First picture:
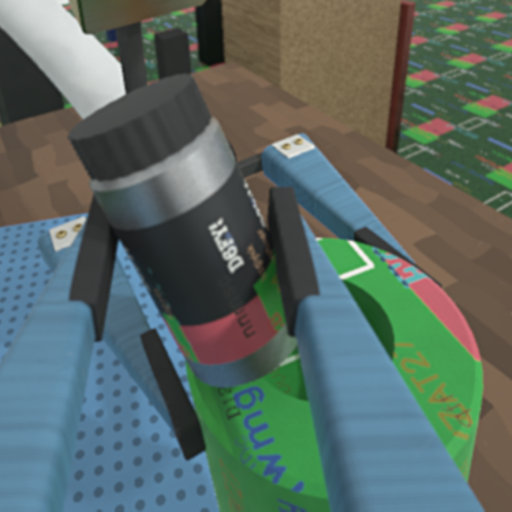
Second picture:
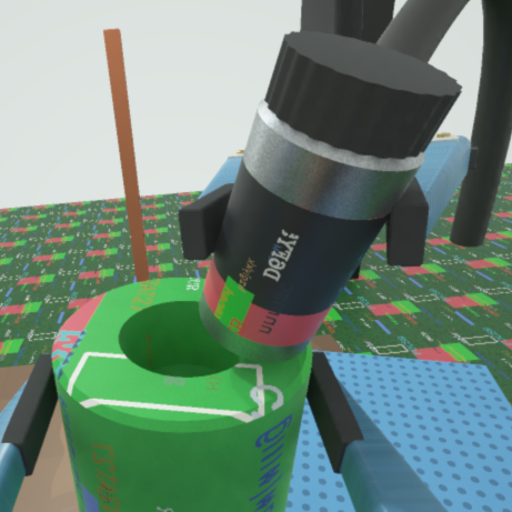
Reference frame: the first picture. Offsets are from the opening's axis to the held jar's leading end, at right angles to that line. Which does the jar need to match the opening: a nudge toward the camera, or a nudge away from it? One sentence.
It needs a nudge away from the camera.
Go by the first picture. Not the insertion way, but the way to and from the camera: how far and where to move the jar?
7.3 mm farther from the camera
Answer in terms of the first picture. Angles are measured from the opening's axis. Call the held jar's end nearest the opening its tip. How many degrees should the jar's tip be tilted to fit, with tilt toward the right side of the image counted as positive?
-17°
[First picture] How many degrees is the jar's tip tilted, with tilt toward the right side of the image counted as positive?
17°
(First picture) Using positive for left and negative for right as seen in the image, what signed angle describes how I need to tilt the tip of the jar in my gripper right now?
17°
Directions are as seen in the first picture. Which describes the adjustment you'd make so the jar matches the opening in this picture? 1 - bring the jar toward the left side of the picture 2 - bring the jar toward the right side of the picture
2
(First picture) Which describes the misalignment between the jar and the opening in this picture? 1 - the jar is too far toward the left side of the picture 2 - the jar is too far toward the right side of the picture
1
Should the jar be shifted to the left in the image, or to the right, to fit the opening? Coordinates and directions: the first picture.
It should be shifted to the right.
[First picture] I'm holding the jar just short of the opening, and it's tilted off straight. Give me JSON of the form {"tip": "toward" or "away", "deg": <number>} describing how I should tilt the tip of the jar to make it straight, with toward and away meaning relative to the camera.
{"tip": "away", "deg": 10}
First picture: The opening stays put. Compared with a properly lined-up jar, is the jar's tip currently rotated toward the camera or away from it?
The tip is rotated 10° toward the camera.
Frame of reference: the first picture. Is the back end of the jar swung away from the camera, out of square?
Yes
